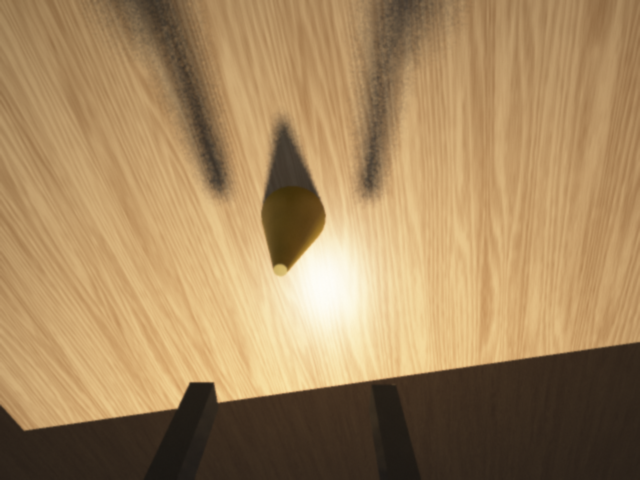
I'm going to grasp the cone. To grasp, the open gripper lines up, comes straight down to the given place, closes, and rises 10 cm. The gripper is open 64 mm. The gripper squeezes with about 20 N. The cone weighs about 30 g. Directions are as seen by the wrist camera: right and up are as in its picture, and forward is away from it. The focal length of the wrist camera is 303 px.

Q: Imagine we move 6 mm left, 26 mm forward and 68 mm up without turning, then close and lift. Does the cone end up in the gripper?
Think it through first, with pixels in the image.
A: Open fingertips: (223, 233) and (349, 235)
Their height above the table: 38 mm
Way in: clear.
The fingers overlap it by 29 mm from their tips.
Width at the pads: 19 mm
Once gripped, the pads press on it about 15° from head-on.
Weight: about 30 g
Center of mass: (290, 229), 3 mm horizontally from the middle of where it's gripped
The pads can hold that.
Answer: Yes
